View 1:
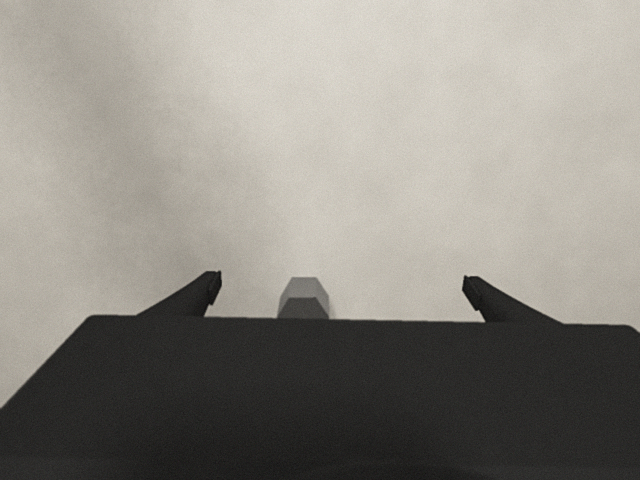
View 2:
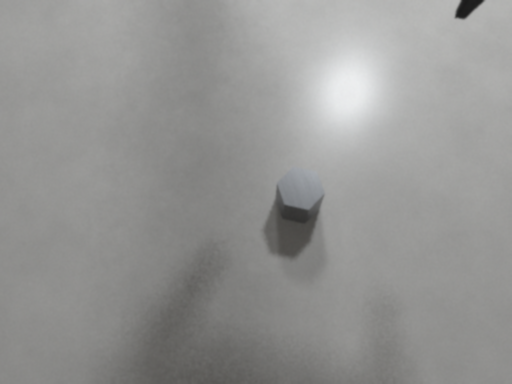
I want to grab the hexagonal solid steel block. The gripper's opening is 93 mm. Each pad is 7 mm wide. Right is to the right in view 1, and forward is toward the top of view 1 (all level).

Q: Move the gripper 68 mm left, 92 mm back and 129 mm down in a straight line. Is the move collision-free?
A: No.
